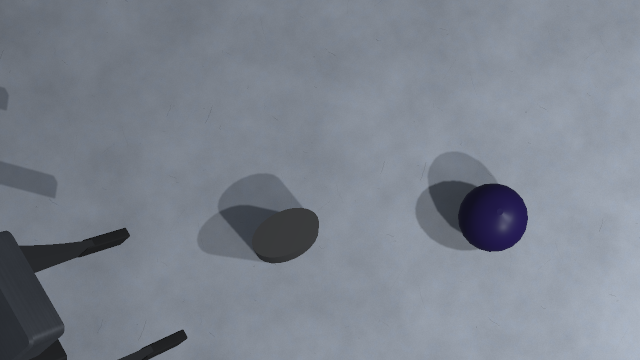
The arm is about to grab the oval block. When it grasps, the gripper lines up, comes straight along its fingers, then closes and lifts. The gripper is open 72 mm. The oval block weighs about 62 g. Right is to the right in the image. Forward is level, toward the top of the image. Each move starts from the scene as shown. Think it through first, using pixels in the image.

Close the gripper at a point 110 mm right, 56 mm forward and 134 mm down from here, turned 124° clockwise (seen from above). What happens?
Open fingertips: (271, 230) and (357, 234)
Their height above the table: 19 mm
Way in: a finger hits the oval block at (270, 218).
Answer: A finger hits the oval block on the way in.

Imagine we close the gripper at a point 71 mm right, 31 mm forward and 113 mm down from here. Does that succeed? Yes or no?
Open fingertips: (244, 221) and (289, 297)
Their height above the table: 40 mm
Way in: clear.
The fingers overlap it by 6 mm from their tips.
They meet a corner or a slope.
That's too steep for friction to hold.
Answer: No

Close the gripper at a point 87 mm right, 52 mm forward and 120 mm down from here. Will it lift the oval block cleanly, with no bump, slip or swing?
Open fingertips: (264, 197) and (309, 271)
Their height above the table: 33 mm
Way in: clear.
The fingers overlap it by 18 mm from their tips.
Width at the pads: 34 mm
Once gripped, the pads press on it head-on.
Weight: about 62 g
Center of mass: (286, 236)
The pads can hold that.
Answer: Yes
